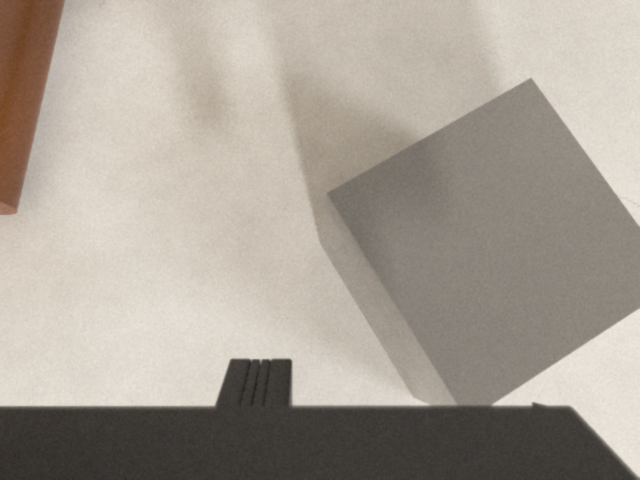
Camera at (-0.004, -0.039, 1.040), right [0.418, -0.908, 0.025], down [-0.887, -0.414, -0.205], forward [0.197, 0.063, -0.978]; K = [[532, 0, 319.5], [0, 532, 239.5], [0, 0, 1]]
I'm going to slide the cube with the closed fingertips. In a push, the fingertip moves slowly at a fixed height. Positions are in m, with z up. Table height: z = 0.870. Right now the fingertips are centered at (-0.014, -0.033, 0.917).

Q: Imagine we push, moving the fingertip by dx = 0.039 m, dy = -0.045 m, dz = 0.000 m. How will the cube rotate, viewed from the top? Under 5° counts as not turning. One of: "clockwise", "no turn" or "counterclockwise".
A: counterclockwise

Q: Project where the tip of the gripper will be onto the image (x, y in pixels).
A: (508, 308)

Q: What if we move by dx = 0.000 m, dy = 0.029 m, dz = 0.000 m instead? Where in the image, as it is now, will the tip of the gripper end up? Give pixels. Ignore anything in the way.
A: (146, 328)

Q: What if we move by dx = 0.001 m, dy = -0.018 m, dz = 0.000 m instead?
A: (335, 413)

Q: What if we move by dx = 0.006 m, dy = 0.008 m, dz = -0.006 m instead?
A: (242, 343)
